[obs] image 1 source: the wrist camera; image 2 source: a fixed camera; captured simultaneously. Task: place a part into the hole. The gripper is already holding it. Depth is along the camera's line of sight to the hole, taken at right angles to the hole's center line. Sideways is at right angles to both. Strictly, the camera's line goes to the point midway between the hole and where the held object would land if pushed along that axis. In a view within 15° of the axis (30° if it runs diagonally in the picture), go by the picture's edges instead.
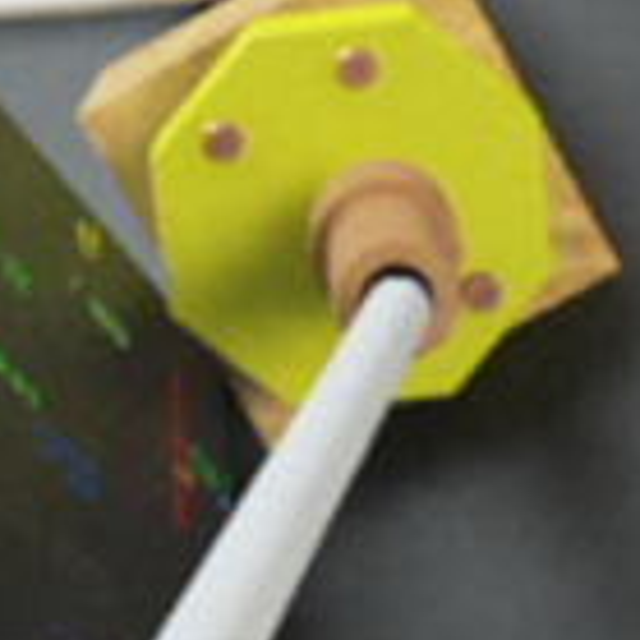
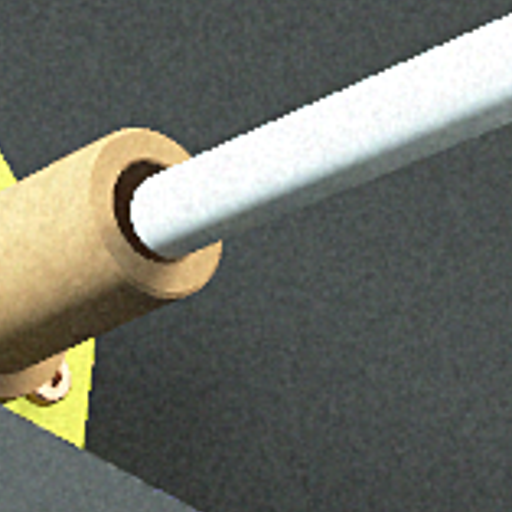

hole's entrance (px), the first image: (396, 301)
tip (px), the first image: (399, 309)
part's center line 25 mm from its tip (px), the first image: (359, 380)
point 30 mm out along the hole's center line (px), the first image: (411, 379)
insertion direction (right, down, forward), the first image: [0.00, -0.18, 0.98]
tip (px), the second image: (169, 216)
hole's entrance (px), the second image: (156, 211)
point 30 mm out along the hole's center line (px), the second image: (401, 93)
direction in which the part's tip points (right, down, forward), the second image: [-0.59, 0.12, 0.80]
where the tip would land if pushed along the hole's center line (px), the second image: (162, 219)
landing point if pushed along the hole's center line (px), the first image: (398, 307)
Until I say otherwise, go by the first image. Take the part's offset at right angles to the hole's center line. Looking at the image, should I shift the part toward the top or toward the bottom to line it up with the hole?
Shift it toward the top of the image.
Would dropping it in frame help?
No
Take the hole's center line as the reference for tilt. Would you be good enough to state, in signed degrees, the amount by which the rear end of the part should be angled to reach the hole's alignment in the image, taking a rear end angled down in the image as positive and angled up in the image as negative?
-2°
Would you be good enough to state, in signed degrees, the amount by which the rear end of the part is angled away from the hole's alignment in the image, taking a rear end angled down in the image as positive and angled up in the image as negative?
+2°
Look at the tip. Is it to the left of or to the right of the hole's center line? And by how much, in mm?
0 mm
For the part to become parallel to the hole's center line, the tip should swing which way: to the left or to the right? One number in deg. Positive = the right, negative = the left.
-12
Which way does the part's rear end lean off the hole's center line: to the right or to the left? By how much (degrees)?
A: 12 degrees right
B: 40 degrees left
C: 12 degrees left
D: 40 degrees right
C
